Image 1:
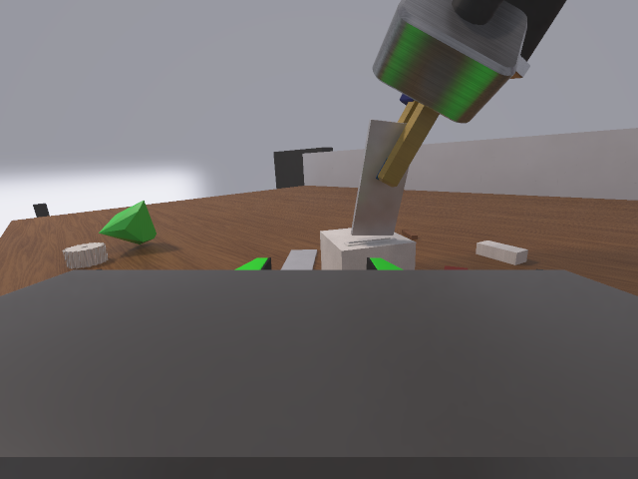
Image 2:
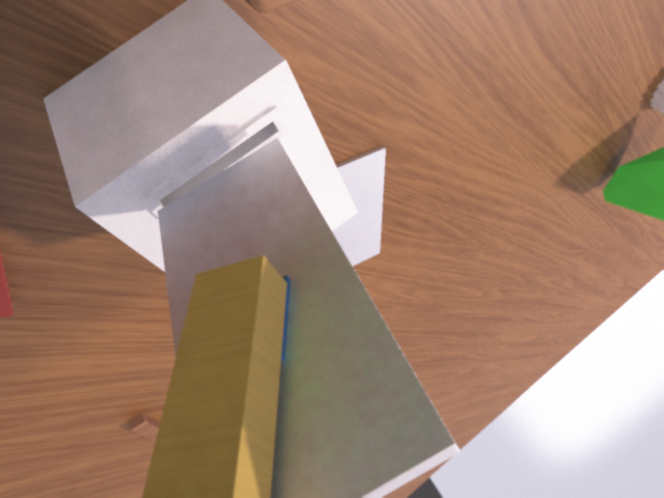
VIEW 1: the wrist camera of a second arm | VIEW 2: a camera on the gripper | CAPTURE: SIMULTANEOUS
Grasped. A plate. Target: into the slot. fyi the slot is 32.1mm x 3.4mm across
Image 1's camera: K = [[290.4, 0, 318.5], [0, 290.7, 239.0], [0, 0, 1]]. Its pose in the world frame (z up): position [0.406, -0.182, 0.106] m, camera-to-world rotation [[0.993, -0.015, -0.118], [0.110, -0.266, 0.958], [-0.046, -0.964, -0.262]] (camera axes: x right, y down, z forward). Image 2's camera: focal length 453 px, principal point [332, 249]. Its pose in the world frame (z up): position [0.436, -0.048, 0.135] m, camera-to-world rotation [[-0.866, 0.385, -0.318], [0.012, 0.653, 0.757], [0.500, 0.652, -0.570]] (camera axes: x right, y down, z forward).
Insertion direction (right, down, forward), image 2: [-0.50, -0.65, 0.57]
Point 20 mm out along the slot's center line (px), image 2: [254, 219]
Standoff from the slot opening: 4 mm
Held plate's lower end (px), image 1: [372, 234]
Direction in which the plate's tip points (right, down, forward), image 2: [-0.34, -0.62, 0.71]
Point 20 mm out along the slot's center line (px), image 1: [370, 212]
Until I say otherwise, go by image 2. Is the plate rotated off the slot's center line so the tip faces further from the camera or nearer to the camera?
Further
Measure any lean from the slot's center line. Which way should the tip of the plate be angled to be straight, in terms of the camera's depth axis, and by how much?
Toward the camera, 10°
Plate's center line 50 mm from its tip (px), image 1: [386, 162]
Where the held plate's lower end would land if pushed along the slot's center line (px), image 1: [372, 240]
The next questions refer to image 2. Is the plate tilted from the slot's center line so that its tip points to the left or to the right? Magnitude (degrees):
Right, 7 degrees
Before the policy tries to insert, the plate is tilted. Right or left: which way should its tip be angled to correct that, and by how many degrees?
Left, 7 degrees
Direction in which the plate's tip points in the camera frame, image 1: [-0.11, 0.91, 0.40]
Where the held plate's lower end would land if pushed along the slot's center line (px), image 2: [213, 168]
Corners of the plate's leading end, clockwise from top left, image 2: [157, 210], [277, 137], [282, 146], [165, 218]
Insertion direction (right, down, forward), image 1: [0.05, 0.96, 0.26]
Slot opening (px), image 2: [219, 166]
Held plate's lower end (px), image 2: [220, 178]
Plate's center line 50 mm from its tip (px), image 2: [277, 351]
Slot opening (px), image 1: [370, 240]
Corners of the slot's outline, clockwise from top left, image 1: [347, 242], [390, 237], [392, 238], [349, 243]
